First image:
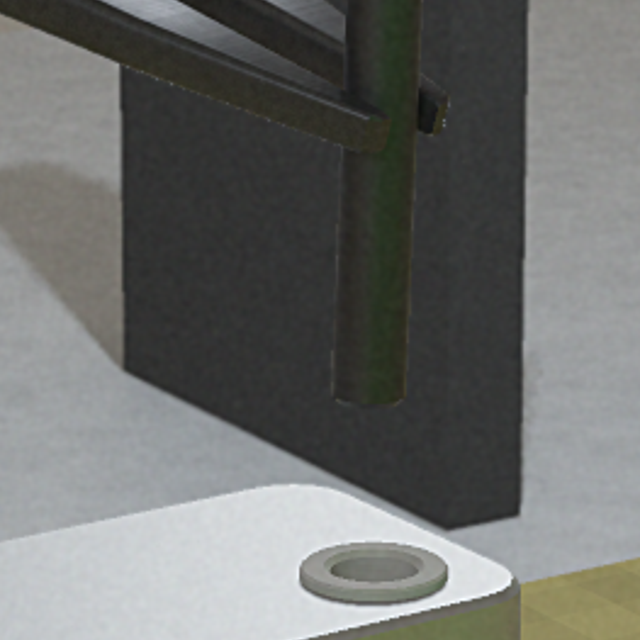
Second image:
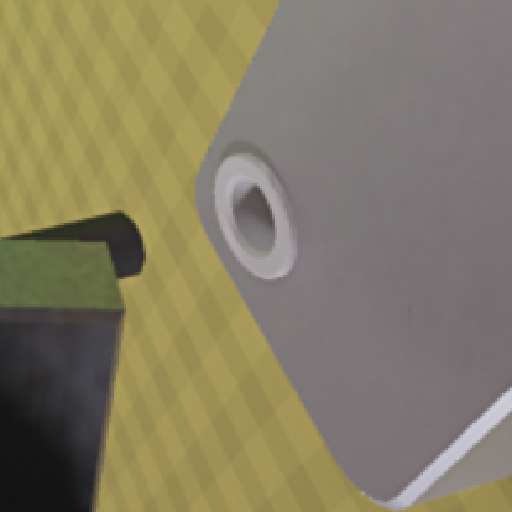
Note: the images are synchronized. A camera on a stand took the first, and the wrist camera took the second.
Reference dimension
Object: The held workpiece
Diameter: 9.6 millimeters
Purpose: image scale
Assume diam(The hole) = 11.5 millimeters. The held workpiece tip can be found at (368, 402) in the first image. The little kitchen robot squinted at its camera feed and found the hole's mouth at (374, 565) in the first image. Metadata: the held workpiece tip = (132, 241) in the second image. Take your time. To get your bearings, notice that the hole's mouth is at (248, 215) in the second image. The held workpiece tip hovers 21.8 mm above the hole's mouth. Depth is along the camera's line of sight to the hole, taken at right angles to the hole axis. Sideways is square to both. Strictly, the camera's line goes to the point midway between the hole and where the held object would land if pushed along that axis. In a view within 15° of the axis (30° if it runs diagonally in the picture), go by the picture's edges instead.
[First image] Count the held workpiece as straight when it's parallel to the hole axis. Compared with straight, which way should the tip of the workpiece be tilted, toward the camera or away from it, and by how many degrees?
Away from the camera, 2.9°
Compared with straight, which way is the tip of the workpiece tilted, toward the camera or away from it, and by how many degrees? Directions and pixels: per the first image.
Toward the camera, 2.9°
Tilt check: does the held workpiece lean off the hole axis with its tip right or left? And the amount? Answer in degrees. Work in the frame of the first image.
Left, 2.0°
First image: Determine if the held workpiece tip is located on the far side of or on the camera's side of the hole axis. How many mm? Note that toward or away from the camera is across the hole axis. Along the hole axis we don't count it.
Far side, 0.5 mm
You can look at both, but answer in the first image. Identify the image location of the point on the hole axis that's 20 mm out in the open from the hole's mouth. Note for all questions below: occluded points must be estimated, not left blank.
(374, 417)
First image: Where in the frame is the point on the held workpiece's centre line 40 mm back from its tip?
(380, 93)
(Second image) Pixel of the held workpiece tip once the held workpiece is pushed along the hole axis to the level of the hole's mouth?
(252, 219)
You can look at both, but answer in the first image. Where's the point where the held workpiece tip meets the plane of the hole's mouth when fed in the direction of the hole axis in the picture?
(367, 563)
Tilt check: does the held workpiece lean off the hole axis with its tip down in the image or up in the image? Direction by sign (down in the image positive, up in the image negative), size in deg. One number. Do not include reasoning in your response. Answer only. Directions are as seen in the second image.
-2.6
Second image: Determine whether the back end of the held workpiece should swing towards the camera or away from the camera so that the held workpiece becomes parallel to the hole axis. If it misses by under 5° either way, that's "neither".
neither
